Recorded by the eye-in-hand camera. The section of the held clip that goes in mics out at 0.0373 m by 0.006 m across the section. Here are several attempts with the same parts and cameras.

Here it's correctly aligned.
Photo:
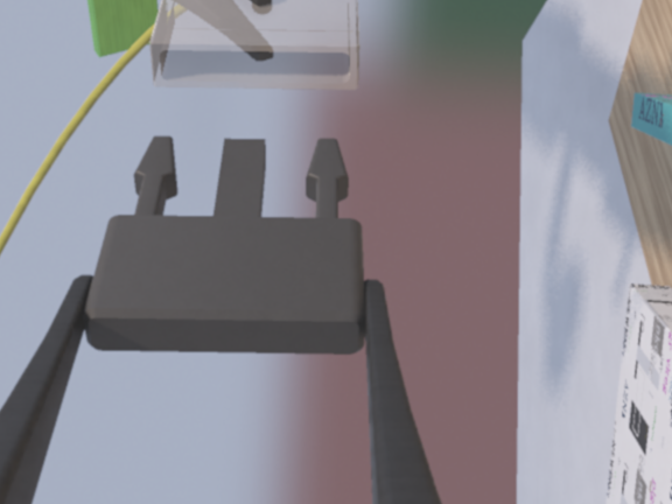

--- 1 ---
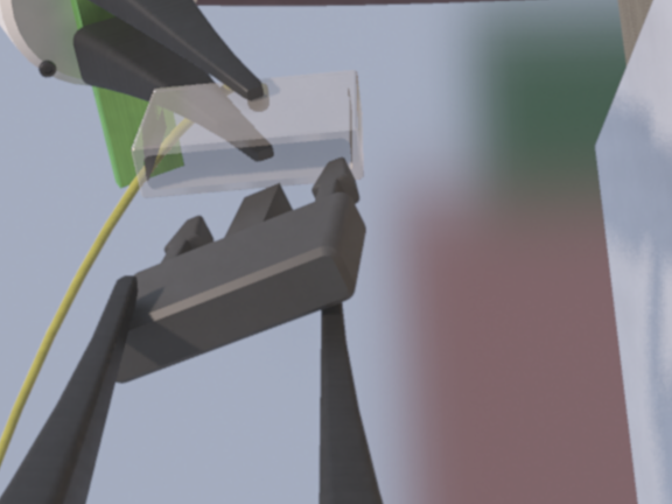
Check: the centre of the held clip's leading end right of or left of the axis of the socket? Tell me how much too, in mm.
right, 5.1 mm
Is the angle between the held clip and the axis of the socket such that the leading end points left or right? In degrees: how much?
right, 7°
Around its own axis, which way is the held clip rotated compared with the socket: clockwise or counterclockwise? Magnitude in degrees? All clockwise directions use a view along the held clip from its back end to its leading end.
counterclockwise, 19°
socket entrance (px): (247, 164)
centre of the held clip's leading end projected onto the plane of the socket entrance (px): (270, 193)
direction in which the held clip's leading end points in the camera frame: [0.12, -0.27, 0.95]

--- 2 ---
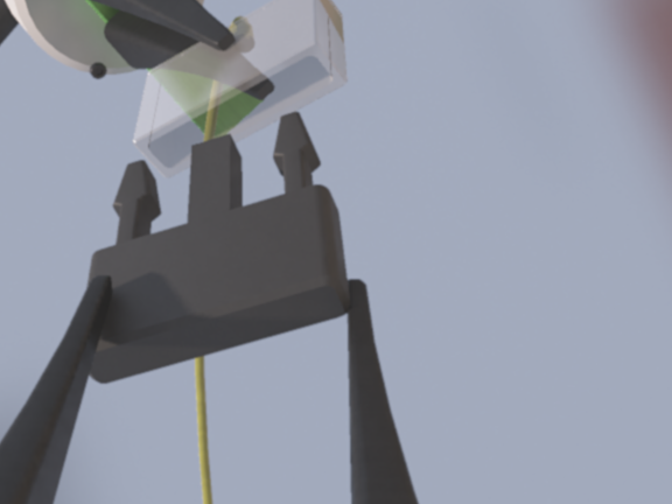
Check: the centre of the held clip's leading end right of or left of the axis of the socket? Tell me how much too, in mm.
left, 3.3 mm
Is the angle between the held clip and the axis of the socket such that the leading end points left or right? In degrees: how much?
left, 3°
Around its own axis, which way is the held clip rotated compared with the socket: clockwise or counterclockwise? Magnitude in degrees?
clockwise, 14°
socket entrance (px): (238, 114)
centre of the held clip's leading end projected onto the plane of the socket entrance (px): (220, 117)
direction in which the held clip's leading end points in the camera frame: [-0.07, -0.56, 0.82]

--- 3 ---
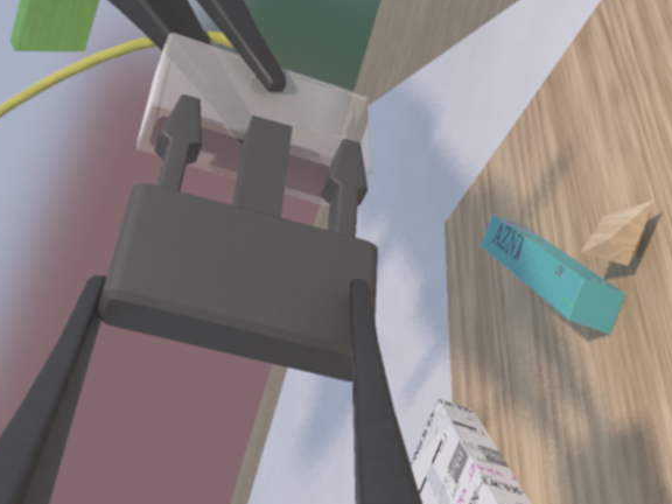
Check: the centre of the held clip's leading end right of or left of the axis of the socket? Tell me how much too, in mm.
right, 1.9 mm
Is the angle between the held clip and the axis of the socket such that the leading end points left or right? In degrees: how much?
right, 3°
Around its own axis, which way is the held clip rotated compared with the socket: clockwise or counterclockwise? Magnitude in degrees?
counterclockwise, 3°
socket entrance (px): (255, 160)
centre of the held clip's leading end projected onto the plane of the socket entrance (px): (268, 126)
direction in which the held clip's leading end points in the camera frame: [0.07, -0.67, 0.74]

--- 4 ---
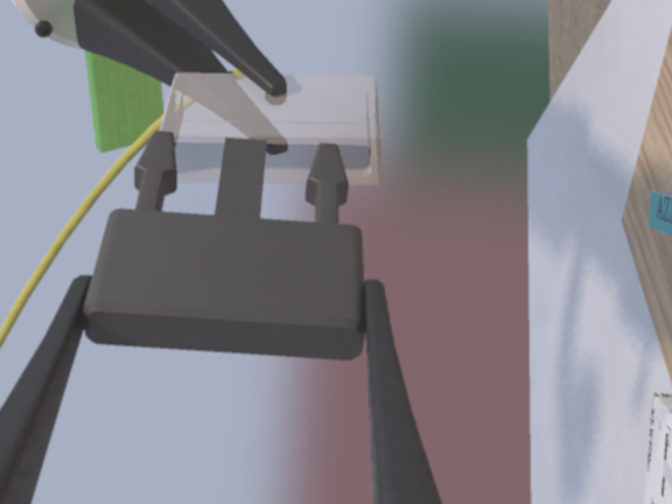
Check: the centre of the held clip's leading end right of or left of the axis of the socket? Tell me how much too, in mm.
left, 4.7 mm
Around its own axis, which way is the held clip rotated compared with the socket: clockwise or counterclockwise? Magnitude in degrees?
clockwise, 4°
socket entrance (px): (269, 160)
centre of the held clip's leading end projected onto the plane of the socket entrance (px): (248, 128)
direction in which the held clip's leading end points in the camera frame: [0.01, -0.56, 0.83]
